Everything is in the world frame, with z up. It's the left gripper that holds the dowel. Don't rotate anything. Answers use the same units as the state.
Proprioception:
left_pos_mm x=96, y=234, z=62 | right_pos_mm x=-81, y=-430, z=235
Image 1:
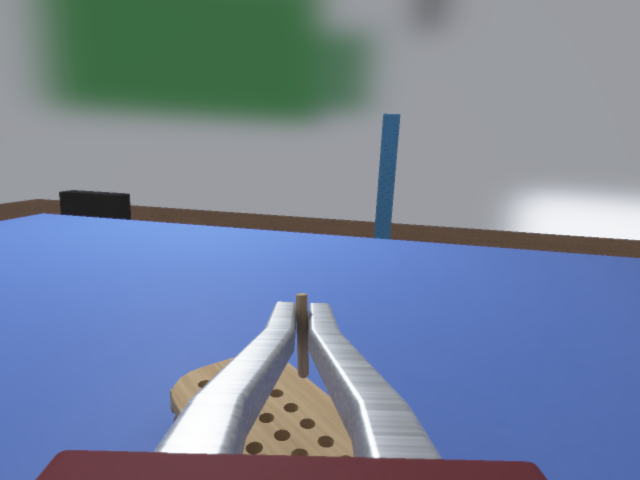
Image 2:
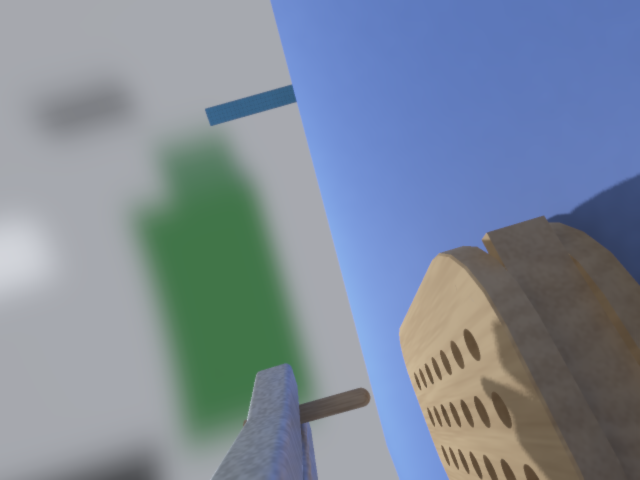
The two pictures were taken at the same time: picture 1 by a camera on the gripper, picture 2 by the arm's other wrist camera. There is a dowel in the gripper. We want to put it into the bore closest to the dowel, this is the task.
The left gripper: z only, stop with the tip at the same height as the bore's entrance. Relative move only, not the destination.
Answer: x=0, y=0, z=-20

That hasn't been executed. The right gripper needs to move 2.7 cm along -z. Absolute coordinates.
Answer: x=-81, y=-430, z=208
